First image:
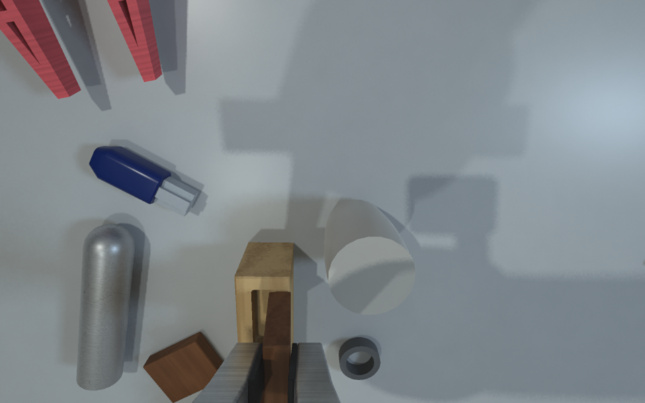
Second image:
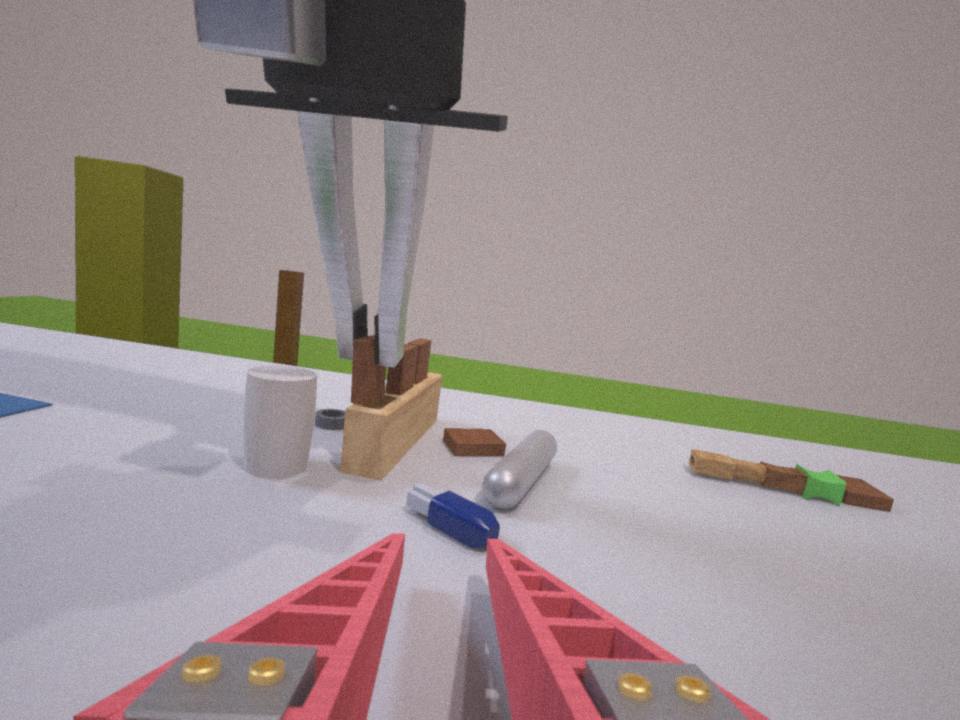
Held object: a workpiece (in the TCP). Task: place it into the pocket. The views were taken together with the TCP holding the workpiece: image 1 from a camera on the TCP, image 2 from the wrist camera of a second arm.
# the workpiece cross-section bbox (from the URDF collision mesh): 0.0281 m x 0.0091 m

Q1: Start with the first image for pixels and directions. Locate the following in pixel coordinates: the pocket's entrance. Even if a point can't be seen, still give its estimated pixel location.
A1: (264, 320)
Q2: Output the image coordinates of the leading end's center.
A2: (280, 320)
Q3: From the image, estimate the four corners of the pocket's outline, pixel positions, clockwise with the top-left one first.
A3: (250, 289), (276, 289), (277, 349), (253, 349)
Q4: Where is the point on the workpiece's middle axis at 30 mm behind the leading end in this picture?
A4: (277, 374)
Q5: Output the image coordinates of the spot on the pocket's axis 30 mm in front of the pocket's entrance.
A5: (253, 373)
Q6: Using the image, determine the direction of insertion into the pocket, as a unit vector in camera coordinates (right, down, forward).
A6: [-0.03, -0.29, 0.96]
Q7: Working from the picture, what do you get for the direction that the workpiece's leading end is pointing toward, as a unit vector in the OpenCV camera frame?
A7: [-0.07, -0.30, 0.95]
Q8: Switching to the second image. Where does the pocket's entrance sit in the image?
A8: (380, 401)
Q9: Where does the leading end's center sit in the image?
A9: (368, 398)
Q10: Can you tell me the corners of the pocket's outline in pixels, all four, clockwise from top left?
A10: (360, 406), (380, 394), (398, 397), (379, 409)
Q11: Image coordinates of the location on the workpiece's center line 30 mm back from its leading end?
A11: (371, 344)
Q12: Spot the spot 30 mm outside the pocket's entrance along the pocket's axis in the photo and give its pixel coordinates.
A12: (386, 347)
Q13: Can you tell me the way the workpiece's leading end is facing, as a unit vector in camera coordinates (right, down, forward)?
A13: [-0.09, 0.98, 0.17]
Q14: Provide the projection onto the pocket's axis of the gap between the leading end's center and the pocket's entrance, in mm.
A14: 0.8 mm
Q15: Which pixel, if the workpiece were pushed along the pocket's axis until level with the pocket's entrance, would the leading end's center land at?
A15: (368, 399)
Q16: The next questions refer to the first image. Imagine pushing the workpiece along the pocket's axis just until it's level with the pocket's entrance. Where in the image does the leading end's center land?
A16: (280, 319)
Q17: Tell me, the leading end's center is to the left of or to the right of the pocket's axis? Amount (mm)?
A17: right, 6.6 mm
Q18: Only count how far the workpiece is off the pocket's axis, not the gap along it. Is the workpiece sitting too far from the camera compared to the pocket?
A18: No
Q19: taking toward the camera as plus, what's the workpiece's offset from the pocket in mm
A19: +1.6 mm
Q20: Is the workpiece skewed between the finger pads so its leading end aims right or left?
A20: left
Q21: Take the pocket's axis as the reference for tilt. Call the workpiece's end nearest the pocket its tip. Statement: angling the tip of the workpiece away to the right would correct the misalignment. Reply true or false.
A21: true
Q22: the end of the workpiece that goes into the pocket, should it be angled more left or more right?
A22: right
